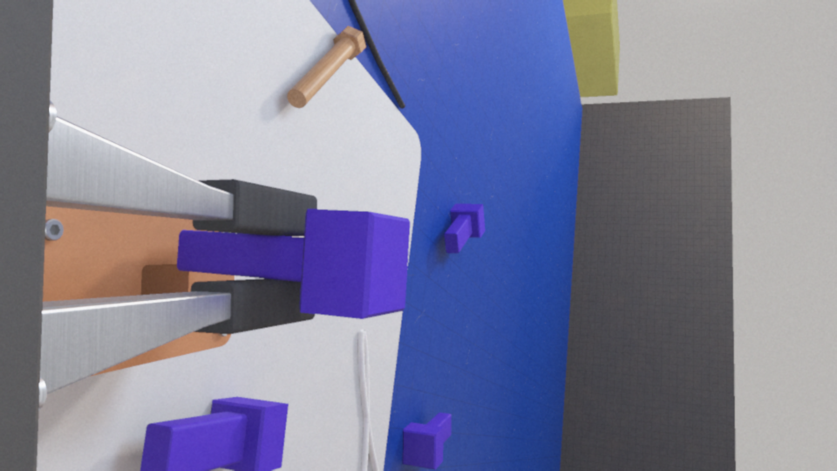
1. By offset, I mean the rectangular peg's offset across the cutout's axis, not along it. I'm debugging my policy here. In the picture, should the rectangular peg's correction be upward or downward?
Downward

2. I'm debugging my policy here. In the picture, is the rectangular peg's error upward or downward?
Upward

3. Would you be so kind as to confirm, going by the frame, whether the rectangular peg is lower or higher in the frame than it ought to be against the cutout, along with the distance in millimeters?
Higher, 9.6 mm

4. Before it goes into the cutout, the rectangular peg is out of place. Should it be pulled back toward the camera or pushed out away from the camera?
Pulled back

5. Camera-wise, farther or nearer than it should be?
Farther

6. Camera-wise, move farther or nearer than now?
Nearer

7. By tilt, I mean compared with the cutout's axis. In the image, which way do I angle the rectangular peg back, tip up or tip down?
Tip down
